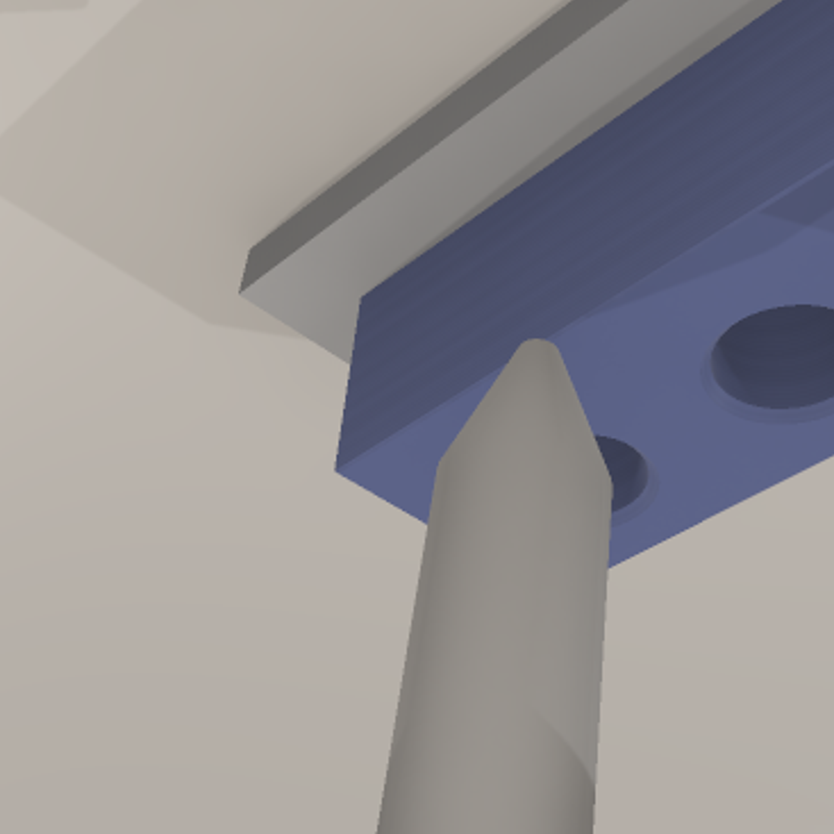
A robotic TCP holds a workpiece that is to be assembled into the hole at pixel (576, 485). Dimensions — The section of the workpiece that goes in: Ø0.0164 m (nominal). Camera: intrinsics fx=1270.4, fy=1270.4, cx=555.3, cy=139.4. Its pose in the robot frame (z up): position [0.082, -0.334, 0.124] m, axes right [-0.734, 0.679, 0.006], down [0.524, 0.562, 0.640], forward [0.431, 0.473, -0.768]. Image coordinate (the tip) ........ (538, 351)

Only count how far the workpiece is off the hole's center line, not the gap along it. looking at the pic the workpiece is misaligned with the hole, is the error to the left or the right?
to the left
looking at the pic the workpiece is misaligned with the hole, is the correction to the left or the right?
to the right
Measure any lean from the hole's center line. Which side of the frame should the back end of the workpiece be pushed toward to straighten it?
Right
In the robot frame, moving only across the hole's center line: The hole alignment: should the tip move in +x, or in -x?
+x
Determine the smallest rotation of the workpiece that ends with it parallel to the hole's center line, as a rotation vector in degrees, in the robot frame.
[0, -7, 0]
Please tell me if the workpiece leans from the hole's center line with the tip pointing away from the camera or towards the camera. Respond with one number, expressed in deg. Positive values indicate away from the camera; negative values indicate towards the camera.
-5
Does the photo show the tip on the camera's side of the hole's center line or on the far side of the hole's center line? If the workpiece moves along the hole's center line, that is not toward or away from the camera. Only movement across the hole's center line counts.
Camera's side
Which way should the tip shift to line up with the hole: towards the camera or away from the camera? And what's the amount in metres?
Away, 0.0270 m
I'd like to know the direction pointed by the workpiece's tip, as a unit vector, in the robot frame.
[-0.13, -0.01, -0.99]
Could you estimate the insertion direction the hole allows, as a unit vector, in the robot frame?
[0.00, 0.00, -1.00]
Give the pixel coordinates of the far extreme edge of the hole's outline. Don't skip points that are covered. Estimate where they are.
(576, 527)
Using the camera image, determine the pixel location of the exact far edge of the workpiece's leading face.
(539, 362)
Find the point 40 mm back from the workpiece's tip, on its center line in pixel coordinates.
(492, 767)
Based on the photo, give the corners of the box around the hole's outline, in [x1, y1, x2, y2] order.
[504, 440, 649, 526]
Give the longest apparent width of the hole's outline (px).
145 px
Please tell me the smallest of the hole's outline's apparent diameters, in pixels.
86 px
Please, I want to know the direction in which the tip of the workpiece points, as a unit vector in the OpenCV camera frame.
[0.08, -0.71, 0.70]
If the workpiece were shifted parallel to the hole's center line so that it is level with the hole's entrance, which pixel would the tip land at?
(538, 330)
